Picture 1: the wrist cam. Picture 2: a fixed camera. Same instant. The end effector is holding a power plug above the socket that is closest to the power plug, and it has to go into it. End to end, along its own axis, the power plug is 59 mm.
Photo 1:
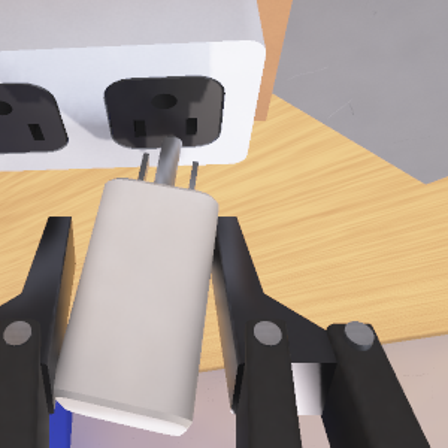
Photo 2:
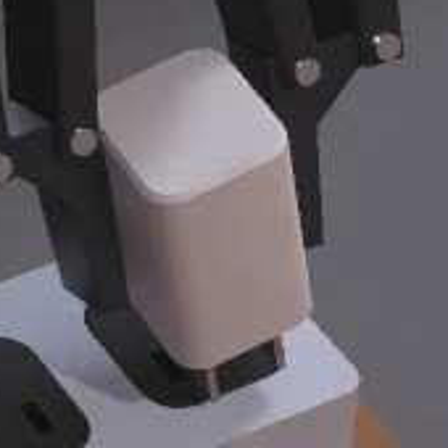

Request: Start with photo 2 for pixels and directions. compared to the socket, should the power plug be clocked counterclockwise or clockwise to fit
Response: counterclockwise
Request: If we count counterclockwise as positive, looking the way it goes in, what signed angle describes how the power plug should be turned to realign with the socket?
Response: 4°
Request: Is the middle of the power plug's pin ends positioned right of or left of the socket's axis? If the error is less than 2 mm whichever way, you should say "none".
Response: Right
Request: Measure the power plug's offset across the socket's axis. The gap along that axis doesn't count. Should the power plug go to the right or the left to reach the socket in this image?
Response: The left
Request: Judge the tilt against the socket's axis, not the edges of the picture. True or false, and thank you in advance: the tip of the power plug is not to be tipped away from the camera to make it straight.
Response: True
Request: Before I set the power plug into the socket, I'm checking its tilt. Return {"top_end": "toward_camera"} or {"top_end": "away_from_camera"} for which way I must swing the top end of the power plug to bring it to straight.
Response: {"top_end": "away_from_camera"}
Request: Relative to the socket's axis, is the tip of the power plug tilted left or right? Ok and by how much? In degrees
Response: 9° right
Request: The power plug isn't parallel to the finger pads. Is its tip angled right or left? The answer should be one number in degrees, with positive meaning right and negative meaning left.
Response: 11
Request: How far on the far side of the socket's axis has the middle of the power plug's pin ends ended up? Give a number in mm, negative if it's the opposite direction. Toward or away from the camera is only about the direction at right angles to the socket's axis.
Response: -8
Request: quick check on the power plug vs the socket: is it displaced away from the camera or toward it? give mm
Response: toward the camera, 8 mm
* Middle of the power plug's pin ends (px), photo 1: (171,152)
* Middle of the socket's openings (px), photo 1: (164,116)
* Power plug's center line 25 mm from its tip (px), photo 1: (153,247)
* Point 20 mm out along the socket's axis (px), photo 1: (167,191)
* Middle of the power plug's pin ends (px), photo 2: (224,354)
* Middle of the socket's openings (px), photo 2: (183,334)
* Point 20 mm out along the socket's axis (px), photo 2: (189,250)
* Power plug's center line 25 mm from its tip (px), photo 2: (207,257)
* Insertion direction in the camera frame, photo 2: [0.04, 0.82, 0.57]
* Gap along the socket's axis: 4 mm
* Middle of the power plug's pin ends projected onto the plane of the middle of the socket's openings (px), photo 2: (223,371)
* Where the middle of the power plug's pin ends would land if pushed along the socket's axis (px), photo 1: (171,138)
